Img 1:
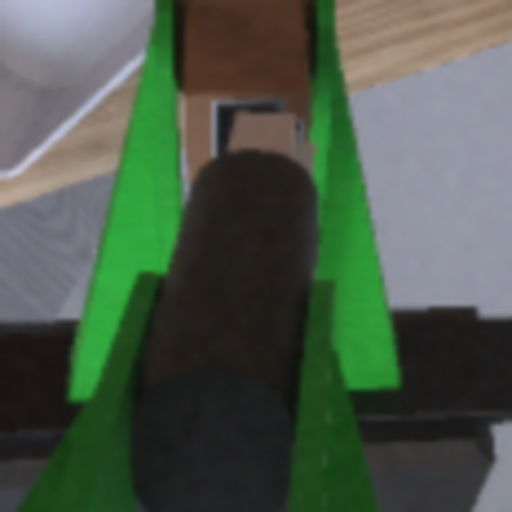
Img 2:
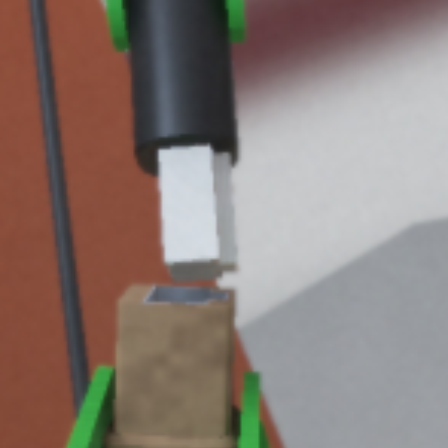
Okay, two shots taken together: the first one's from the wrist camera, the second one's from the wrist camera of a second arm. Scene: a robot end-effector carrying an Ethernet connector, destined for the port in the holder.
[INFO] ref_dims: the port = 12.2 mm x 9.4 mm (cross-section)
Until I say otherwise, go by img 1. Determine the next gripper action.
Tilt the Ethernet connector's back end 6° right and 21° to the far side, pivoting on its tip. Shift the Ethernet connector 2 mm left. Then push it straight in.
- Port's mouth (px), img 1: [248, 140]
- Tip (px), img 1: [265, 159]
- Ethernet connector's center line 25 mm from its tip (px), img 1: [246, 264]
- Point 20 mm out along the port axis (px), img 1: [253, 273]
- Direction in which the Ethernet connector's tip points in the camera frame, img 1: [-0.01, -0.35, 0.94]
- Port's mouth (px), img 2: [179, 294]
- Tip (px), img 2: [195, 271]
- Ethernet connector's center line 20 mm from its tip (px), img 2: [185, 124]
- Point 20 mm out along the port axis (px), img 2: [184, 138]
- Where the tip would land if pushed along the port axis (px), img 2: [194, 295]
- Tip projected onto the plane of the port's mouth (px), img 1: [264, 140]
